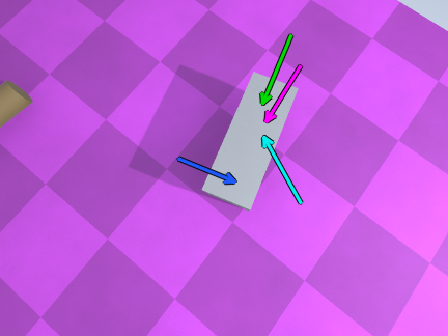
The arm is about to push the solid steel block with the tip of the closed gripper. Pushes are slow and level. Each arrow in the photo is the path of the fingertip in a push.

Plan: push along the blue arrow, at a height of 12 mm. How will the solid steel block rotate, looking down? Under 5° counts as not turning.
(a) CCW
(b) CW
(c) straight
a
